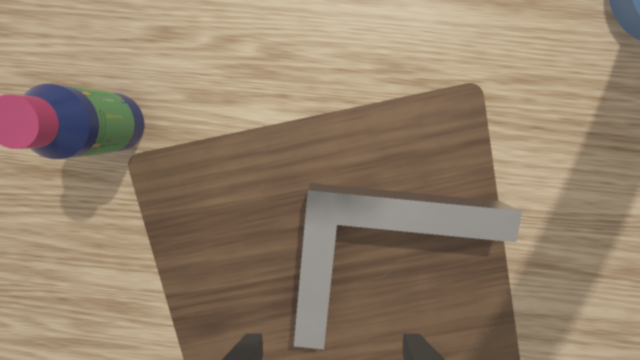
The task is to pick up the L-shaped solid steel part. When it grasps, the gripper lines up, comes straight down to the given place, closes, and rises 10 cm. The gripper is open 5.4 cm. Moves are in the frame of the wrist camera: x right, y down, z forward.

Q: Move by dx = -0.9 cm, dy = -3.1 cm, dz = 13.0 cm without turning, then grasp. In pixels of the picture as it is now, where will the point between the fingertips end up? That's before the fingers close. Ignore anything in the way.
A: (313, 223)

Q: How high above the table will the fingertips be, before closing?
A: 1.6 cm

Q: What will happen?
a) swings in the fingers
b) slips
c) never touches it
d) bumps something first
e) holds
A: d
